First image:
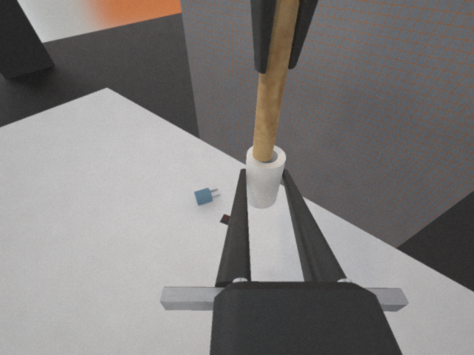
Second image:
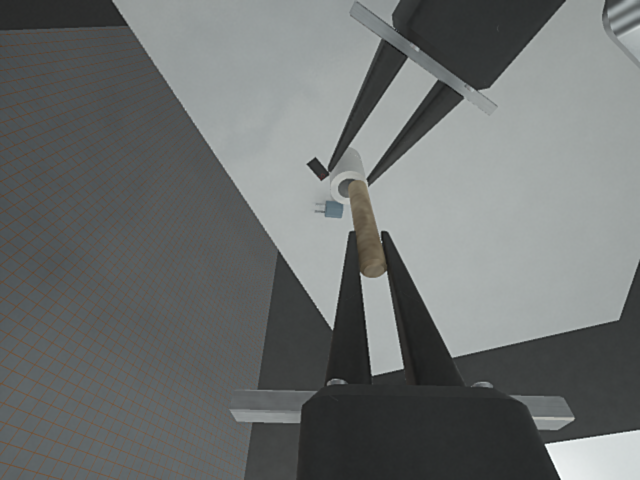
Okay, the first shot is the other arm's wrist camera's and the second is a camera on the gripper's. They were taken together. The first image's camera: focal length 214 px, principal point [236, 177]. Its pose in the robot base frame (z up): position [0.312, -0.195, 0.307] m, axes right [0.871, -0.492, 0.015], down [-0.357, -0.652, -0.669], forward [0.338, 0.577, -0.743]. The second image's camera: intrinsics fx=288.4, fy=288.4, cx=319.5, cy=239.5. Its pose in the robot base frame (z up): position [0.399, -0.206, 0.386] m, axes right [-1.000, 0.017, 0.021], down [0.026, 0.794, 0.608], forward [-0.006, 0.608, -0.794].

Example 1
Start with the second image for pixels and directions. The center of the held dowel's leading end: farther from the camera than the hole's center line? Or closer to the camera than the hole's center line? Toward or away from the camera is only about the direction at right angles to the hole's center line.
closer
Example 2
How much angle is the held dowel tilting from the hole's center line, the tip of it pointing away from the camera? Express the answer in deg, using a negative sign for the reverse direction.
0
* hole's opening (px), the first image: [266, 155]
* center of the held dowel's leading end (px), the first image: [262, 156]
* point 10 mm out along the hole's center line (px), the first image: [268, 142]
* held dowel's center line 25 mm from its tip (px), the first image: [266, 120]
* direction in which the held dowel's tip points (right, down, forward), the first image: [-0.02, 0.70, 0.71]
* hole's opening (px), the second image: [349, 188]
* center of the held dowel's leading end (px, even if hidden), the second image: [357, 187]
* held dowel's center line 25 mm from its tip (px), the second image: [361, 208]
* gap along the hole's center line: 2.3 mm
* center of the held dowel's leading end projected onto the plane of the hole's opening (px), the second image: [356, 185]
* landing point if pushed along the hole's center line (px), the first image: [261, 159]
